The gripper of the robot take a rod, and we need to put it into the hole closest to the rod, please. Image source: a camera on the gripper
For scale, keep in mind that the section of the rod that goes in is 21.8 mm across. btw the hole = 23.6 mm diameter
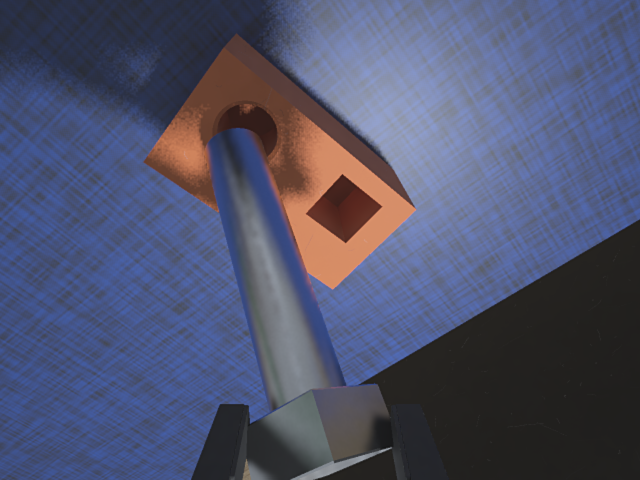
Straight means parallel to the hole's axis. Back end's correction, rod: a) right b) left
b
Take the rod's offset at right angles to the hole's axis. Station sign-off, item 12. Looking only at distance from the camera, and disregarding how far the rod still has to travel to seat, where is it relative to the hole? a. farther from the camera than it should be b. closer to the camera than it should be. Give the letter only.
a
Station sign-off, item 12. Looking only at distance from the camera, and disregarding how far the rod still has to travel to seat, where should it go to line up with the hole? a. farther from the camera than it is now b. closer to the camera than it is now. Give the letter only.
b
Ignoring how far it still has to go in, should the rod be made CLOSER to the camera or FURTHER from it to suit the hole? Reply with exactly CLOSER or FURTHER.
CLOSER
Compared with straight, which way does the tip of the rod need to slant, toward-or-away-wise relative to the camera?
Away from the camera
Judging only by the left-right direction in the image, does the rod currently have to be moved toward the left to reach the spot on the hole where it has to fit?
No
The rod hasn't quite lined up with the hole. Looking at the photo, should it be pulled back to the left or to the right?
It should be pulled back to the right.
